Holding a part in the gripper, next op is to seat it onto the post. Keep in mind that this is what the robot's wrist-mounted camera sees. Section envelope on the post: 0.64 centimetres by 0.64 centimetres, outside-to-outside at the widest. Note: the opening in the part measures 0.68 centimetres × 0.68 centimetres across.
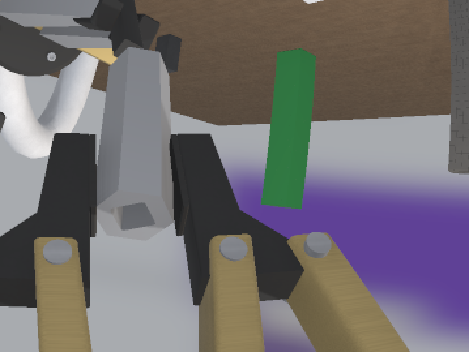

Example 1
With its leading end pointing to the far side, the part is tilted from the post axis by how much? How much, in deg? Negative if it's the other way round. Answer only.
+2
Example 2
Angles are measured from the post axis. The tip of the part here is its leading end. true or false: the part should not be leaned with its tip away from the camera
true
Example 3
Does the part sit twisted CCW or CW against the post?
It sits twisted 36° CW.
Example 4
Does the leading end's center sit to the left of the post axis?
no
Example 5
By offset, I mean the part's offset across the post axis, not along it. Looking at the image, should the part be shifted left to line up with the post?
Yes
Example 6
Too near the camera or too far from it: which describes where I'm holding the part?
Too near the camera.
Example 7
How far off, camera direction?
2 mm too close to the camera.
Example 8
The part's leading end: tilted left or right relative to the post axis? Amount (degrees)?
right, 7°
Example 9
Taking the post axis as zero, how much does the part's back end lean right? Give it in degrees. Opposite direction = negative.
-7
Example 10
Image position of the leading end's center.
(139, 70)
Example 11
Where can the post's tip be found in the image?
(128, 52)
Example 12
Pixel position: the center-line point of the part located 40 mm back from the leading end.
(134, 187)
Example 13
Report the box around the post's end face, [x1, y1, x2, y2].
[112, 38, 144, 65]
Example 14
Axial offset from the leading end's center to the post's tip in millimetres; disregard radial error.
12 mm
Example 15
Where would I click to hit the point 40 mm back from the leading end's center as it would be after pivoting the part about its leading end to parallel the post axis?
(159, 191)
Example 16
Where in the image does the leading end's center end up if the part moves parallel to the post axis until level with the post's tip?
(135, 45)
